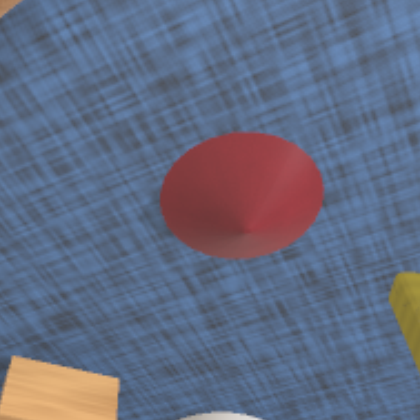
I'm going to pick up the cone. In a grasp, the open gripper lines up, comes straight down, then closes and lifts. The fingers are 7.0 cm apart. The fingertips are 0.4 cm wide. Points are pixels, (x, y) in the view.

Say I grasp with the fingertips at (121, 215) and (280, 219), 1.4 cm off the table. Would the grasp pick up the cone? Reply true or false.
false
